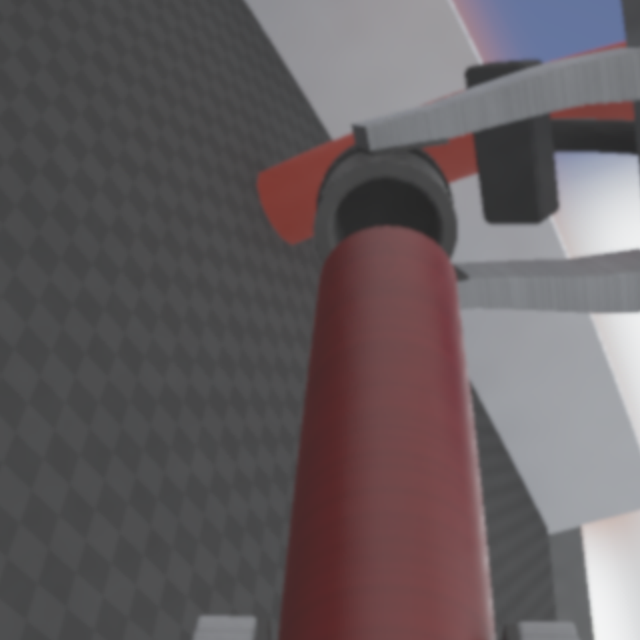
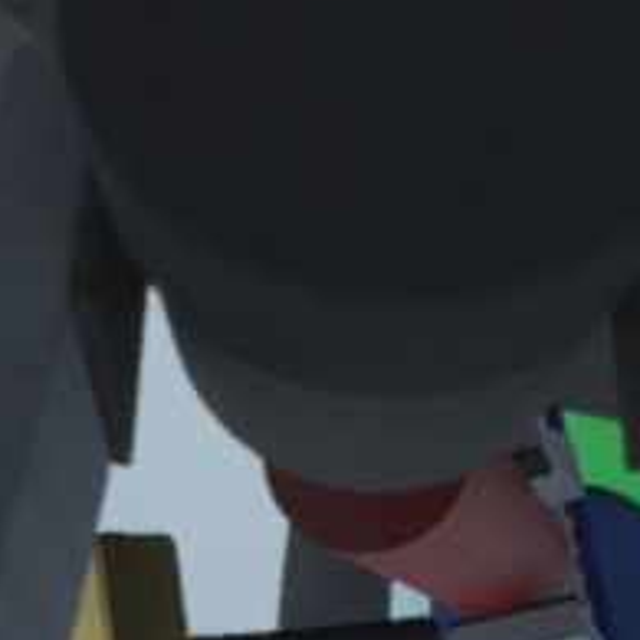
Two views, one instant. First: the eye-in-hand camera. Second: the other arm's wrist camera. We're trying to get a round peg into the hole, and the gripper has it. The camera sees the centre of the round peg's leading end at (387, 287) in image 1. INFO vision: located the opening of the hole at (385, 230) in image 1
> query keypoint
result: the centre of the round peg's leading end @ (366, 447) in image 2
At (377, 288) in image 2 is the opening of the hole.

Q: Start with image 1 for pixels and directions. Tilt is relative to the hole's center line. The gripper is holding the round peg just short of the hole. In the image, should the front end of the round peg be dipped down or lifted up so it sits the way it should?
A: down
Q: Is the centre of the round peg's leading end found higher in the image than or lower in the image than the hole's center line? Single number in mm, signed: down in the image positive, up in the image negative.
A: 0
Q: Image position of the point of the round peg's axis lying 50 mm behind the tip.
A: (387, 454)
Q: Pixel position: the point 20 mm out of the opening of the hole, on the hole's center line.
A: (386, 247)
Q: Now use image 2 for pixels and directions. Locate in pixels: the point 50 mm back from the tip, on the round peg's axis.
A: (441, 508)
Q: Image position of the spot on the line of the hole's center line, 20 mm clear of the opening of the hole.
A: (371, 358)
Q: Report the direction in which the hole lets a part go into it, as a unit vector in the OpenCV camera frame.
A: [0.01, -0.48, -0.88]
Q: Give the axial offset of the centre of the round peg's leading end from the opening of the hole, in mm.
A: 56 mm
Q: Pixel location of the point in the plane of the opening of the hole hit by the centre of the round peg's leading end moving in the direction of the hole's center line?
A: (379, 287)
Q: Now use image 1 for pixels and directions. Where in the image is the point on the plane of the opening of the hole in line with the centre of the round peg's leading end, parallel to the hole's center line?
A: (385, 231)
